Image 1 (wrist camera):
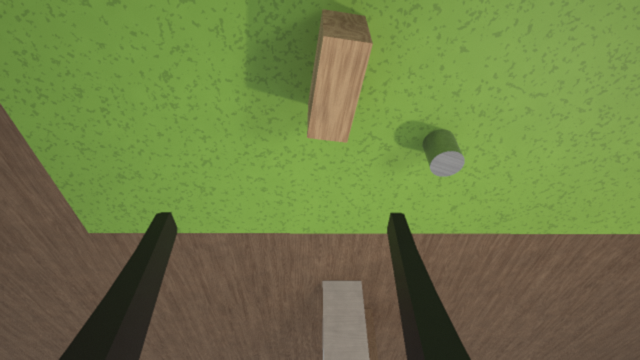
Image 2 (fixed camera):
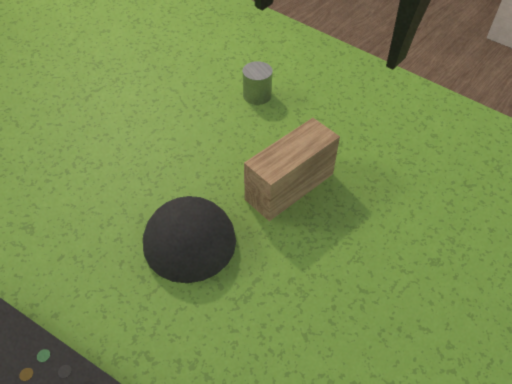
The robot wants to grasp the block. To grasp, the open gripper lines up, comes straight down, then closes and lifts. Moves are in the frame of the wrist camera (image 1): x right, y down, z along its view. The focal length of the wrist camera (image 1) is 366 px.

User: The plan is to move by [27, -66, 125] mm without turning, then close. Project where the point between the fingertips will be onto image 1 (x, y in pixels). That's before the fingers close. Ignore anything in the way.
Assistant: [341, 103]

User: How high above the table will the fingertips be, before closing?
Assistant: 12 mm

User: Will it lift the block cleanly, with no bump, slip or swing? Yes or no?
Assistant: Yes

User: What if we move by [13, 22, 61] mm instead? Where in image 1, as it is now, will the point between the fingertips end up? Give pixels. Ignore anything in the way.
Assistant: [319, 251]

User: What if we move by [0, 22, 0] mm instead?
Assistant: [282, 286]

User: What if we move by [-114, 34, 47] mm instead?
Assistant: [47, 283]

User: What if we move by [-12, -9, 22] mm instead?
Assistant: [256, 192]

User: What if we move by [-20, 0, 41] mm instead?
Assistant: [246, 210]

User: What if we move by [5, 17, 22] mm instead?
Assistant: [301, 256]

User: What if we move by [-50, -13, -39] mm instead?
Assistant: [46, 180]

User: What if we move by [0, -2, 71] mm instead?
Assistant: [295, 200]
